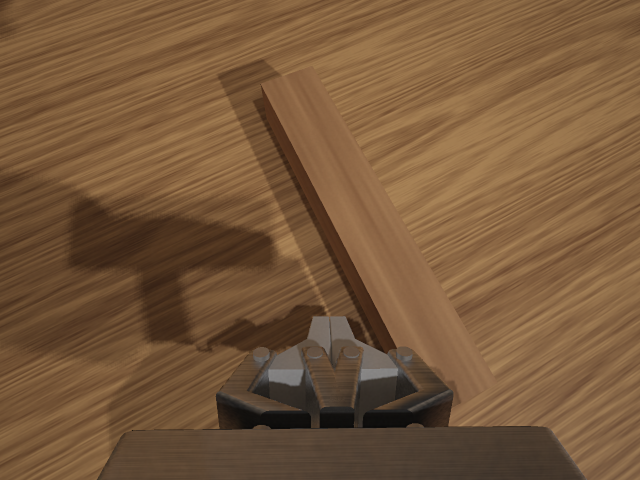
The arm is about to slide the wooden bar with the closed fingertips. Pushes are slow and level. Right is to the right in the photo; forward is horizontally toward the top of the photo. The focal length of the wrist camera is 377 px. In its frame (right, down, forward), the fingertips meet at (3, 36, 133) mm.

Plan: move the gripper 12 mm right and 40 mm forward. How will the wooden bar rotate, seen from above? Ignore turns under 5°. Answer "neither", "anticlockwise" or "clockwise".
anticlockwise
